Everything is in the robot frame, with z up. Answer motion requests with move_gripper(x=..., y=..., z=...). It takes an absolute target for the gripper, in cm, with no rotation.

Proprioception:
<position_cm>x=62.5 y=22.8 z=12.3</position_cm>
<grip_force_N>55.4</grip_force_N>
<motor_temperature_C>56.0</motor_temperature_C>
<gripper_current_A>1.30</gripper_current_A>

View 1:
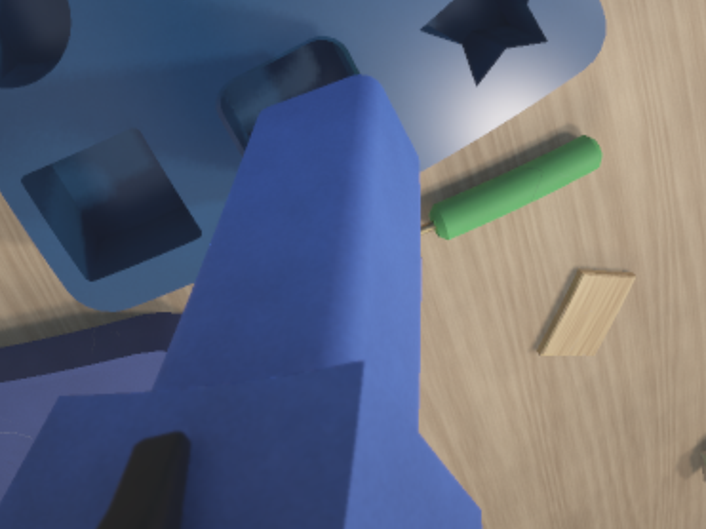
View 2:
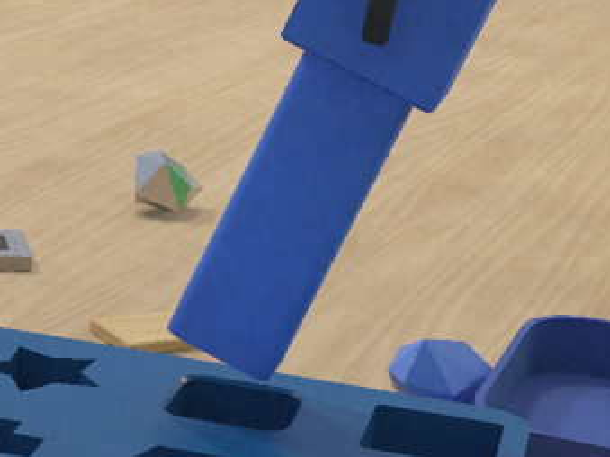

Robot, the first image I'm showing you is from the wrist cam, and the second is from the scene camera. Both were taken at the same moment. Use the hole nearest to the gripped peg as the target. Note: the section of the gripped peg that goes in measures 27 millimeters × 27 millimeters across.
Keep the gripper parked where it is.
move_gripper(x=62.5, y=22.8, z=12.3)
